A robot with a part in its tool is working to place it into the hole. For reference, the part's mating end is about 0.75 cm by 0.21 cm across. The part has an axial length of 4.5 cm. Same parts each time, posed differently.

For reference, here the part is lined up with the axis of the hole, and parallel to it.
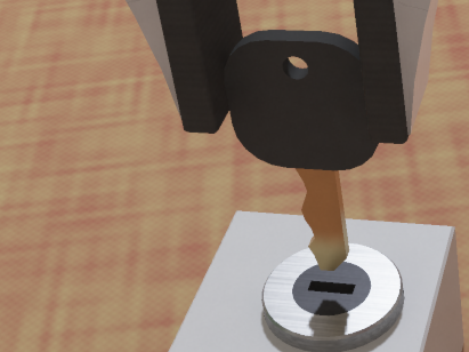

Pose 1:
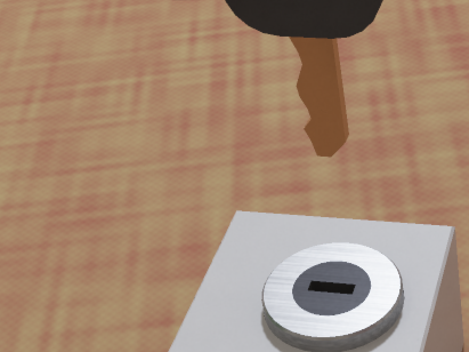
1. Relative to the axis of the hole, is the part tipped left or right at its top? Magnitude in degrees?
0 degrees
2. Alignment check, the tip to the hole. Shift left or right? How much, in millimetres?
2.2 mm left
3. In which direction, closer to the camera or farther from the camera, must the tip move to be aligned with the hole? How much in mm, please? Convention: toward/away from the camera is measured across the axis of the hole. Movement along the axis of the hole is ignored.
4.5 mm farther

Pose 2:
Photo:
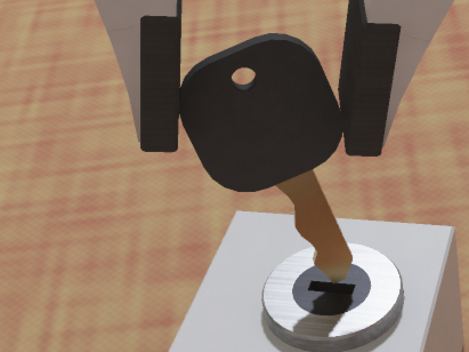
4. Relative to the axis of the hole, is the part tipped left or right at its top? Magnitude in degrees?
15 degrees left
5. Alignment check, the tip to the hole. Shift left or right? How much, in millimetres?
1.4 mm left
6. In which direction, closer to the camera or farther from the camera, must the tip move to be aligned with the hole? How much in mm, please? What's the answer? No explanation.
0.4 mm closer

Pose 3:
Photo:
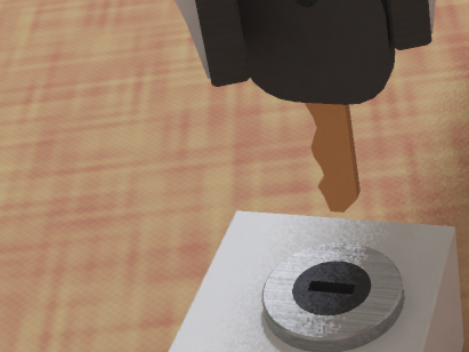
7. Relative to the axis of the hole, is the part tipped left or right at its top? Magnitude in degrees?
0 degrees
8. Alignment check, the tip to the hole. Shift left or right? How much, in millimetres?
3.0 mm left
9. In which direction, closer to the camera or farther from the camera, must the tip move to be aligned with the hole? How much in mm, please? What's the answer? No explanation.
0.4 mm closer

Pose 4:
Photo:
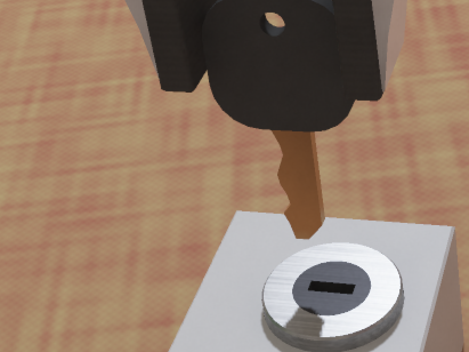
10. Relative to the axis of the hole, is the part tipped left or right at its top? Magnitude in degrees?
1 degree right
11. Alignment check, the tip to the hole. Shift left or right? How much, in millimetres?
3.3 mm right
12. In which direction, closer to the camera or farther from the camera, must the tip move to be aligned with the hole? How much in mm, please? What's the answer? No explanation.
3.2 mm closer

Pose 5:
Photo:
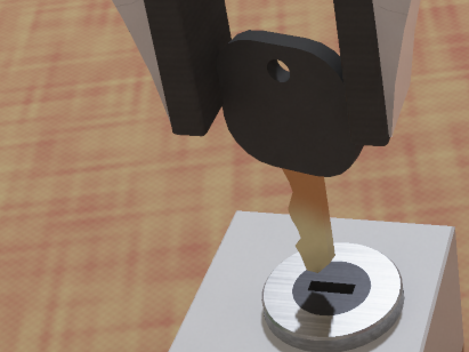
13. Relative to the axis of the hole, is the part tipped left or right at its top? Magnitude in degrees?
0 degrees
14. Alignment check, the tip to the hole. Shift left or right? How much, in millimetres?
2.2 mm right
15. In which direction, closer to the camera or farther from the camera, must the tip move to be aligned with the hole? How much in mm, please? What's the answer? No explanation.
1.4 mm closer

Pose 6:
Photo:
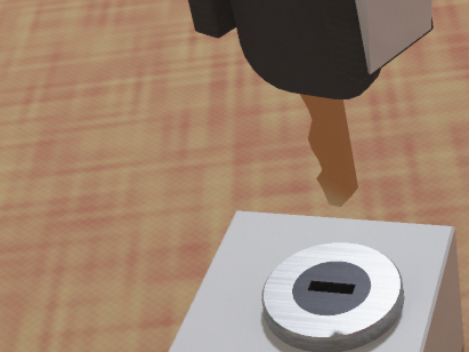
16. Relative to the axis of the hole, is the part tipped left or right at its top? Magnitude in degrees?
2 degrees left
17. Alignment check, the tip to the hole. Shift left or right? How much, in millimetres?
3.1 mm left
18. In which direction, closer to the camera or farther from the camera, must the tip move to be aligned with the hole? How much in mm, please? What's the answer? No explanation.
2.1 mm closer

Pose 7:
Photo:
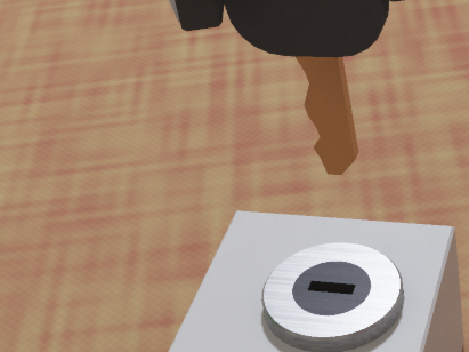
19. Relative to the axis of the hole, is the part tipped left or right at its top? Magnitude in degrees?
2 degrees left
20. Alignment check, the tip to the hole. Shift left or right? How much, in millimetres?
3.5 mm left
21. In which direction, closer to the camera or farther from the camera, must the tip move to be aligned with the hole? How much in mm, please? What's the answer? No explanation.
5.7 mm farther
